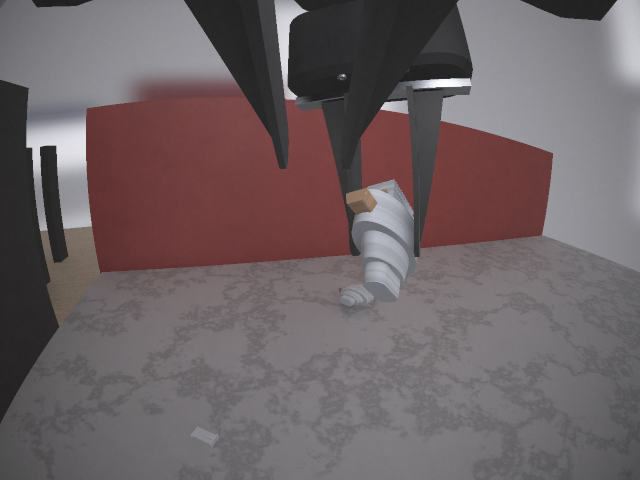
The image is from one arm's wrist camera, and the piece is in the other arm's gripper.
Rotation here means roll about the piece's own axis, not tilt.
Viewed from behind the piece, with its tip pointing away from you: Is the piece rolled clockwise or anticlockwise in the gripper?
Clockwise

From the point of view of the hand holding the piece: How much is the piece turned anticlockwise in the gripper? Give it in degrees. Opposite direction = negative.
-17

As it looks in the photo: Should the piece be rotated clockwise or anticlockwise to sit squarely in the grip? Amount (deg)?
17 deg clockwise
